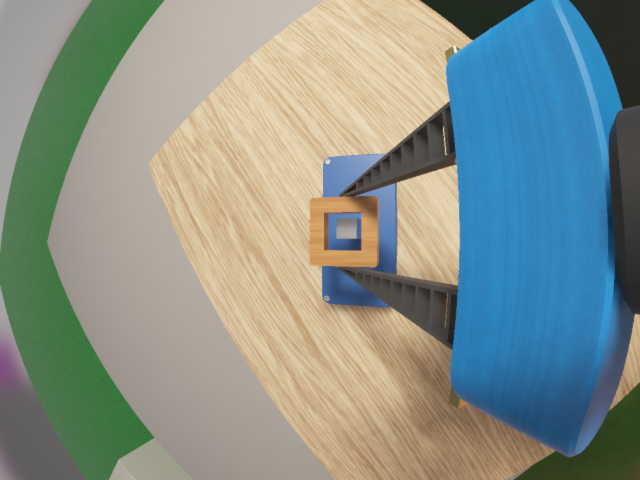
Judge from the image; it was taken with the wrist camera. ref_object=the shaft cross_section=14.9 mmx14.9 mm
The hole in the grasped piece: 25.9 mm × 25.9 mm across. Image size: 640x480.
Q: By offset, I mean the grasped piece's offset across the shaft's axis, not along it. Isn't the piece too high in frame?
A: No
